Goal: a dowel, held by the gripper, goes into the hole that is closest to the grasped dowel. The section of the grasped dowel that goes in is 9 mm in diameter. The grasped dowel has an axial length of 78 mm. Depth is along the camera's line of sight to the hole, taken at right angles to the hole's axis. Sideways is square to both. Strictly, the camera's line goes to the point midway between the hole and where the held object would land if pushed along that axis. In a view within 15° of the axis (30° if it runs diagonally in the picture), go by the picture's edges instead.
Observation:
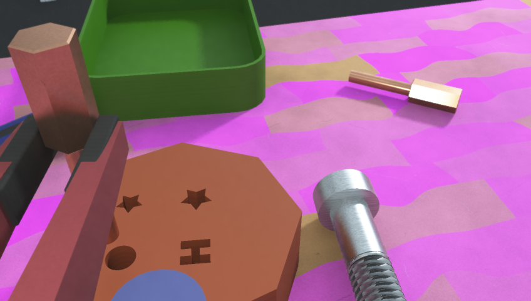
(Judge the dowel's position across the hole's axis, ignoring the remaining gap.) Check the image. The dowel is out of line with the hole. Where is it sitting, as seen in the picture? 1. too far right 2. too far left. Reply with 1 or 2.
2

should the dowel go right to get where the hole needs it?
yes

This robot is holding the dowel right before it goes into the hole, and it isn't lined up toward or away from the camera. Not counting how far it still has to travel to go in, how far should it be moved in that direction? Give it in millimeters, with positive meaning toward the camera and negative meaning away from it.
-3.0 mm

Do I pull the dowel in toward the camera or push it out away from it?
Push it out away from the camera, 3.0 mm.

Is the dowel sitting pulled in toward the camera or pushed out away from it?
Pulled in toward the camera, 3.0 mm.
